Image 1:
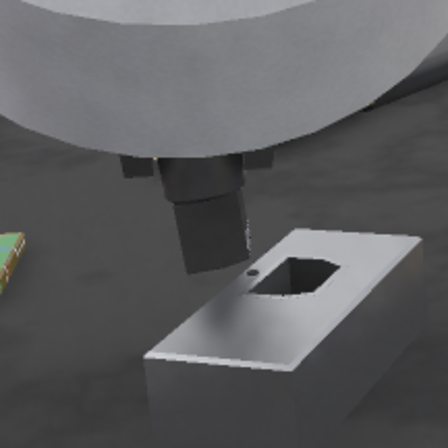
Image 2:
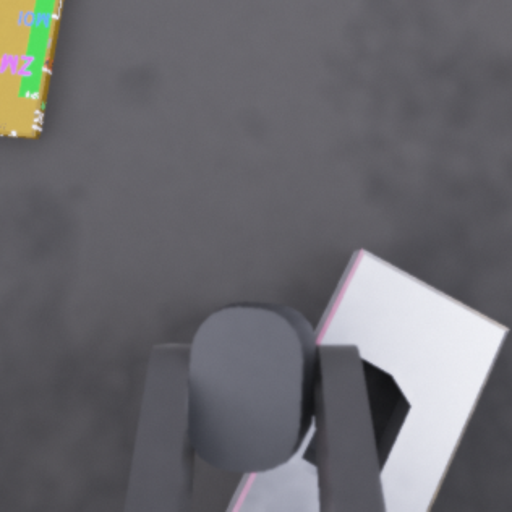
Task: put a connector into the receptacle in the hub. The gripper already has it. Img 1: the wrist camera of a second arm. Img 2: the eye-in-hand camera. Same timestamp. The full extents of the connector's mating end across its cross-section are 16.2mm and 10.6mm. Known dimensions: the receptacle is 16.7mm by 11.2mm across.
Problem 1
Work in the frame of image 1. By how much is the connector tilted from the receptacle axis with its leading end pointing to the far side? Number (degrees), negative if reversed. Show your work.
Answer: Leading end at (220, 254)
10 mm back along its center line: (209, 199)
If it were straight, that would be at (214, 199)
The difference has a component of 0.9 px to the far side
At about 1.85 px/mm, that's 0.9 / 1.85 = 0.5 mm
Its tail end leans asin(0.5 / 10) = 3° that way, so its leading end points to the near side
Answer: -3
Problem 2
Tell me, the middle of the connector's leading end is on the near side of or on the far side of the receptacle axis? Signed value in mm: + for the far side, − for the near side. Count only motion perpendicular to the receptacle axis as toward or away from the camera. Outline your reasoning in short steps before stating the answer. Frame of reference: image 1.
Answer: Leading end at (220, 254), receptacle at (297, 277)
Gap along the axis ≈ 2.7 mm
Pushed straight in, it lands at (221, 269)
Its miss has a component of 15.8 px to the far side
Scale that way ≈ 2.1 px/mm
Offset = 15.8 / 2.1 = 7.5 mm
Answer: +7.5
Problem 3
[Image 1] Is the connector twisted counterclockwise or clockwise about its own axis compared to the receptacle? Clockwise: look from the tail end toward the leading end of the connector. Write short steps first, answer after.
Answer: Across its leading end, its midline runs from (189, 260) to (250, 249)
Matched to the receptacle, that would run from (193, 255) to (247, 253)
So it's rolled about 25° counterclockwise
Answer: Counterclockwise
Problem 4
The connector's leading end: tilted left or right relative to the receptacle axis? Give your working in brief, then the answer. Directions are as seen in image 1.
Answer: Leading end at (220, 254)
10 mm back along its center line: (209, 199)
If it were straight, that would be at (214, 199)
The difference has a component of 5.3 px left
At about 5.88 px/mm, that's 5.3 / 5.88 = 0.9 mm
Its tail end leans asin(0.9 / 10) = 5° that way, so its leading end points right
Answer: Right
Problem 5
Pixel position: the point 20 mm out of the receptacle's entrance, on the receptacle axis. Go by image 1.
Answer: (287, 163)
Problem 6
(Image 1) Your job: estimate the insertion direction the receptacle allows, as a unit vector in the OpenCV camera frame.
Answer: [0.08, 0.98, 0.21]
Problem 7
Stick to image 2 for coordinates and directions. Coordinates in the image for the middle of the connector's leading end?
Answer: (274, 369)
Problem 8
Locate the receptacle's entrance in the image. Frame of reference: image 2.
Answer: (360, 423)
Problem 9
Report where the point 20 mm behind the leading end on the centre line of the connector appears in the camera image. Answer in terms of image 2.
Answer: (257, 379)
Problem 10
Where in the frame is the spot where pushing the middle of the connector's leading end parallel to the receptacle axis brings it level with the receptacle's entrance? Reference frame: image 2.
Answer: (275, 367)
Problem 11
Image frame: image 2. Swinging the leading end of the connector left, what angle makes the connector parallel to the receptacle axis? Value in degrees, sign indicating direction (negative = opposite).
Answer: +5
